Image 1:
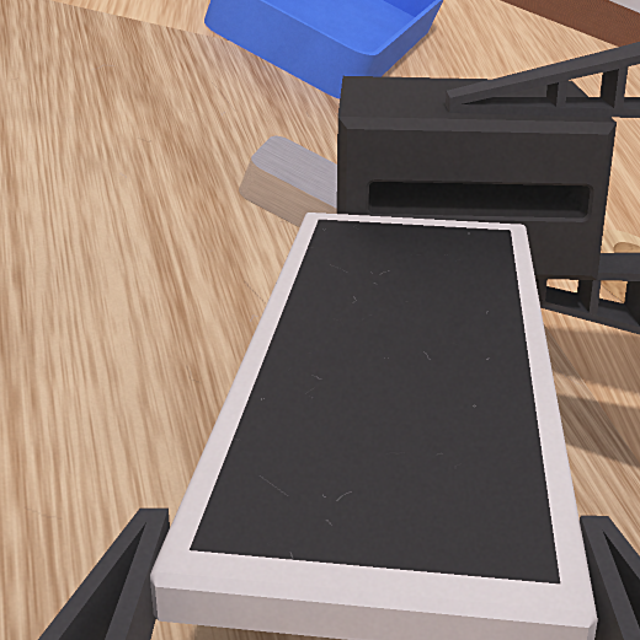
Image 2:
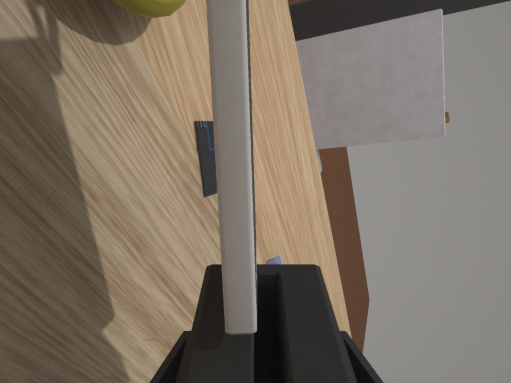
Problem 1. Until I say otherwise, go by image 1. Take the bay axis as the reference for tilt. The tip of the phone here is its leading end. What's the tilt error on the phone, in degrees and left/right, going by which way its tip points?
6° right
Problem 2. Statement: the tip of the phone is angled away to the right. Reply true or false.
true
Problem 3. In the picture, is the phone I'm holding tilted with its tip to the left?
No
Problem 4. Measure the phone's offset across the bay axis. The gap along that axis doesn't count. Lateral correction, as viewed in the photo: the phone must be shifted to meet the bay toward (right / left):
Right
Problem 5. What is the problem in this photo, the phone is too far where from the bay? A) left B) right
A
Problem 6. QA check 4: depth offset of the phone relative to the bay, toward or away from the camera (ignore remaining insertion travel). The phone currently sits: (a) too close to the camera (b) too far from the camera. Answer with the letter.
b
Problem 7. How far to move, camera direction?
2.6 mm toward the camera.
